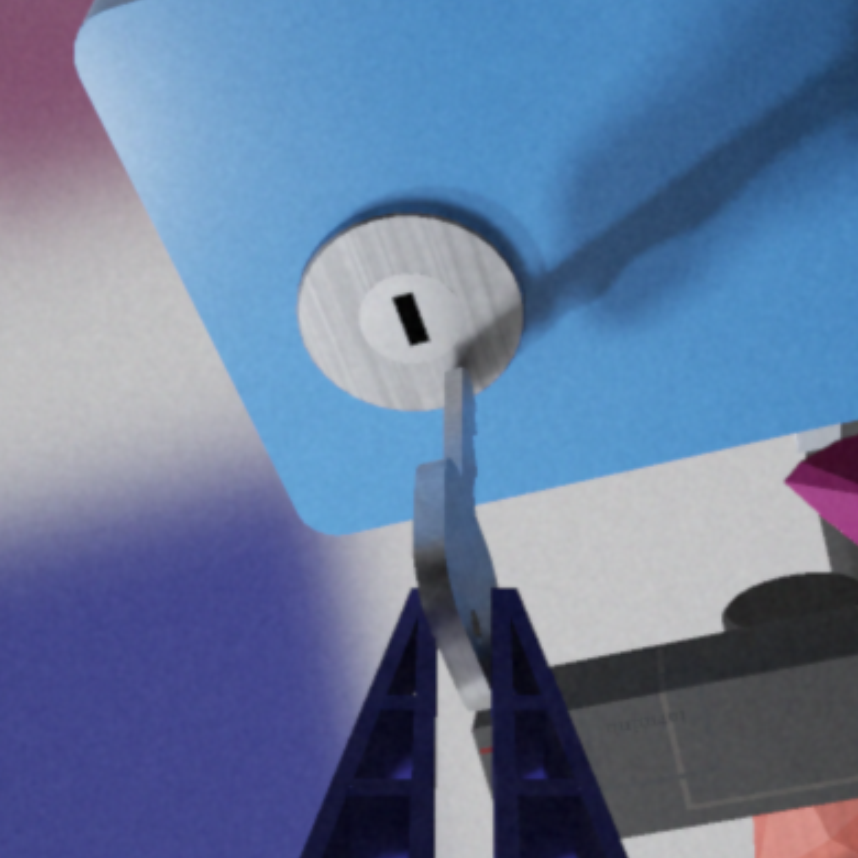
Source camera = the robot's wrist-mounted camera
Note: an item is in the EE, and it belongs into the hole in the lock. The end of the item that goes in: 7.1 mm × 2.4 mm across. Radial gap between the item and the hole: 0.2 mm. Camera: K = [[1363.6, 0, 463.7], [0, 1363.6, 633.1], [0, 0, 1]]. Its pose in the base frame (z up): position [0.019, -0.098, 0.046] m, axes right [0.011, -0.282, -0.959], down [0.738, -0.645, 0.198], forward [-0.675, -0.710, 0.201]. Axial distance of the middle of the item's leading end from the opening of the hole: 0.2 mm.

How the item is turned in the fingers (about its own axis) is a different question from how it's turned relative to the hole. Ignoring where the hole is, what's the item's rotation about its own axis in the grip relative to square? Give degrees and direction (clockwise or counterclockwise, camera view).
16° counterclockwise

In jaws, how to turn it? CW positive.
+16°

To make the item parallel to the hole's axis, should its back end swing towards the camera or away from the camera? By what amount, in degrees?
away, 1°

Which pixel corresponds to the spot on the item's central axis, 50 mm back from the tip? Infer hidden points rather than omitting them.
(461, 651)

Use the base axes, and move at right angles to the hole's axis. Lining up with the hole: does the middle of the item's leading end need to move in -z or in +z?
+z

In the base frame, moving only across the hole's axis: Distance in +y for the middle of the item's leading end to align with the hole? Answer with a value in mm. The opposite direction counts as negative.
+10.2

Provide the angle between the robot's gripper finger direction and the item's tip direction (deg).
1°

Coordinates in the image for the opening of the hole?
(411, 319)

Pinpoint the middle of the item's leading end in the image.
(461, 378)

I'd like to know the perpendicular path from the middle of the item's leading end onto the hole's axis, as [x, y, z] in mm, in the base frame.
[-0.4, 10.2, 3.5]

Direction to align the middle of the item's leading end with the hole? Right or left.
left

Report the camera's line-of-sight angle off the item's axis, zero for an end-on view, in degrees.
34°

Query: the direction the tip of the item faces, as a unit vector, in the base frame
[-1.00, -0.05, 0.01]

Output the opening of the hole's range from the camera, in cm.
17.6 cm

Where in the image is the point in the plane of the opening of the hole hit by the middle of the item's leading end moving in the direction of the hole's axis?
(461, 377)

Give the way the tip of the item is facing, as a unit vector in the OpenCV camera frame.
[0.00, -0.70, 0.71]

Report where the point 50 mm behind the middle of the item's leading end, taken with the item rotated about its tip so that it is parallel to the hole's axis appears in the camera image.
(460, 656)

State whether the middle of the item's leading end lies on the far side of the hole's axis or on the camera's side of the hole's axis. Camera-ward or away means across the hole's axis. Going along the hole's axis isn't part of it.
far side

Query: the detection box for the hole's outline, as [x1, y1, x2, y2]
[390, 291, 431, 346]

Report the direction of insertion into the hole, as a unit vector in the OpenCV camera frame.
[0.00, -0.71, 0.70]

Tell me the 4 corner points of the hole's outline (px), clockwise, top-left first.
(390, 296), (412, 291), (431, 341), (409, 346)

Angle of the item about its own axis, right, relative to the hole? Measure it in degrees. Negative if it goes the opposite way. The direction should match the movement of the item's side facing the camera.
0
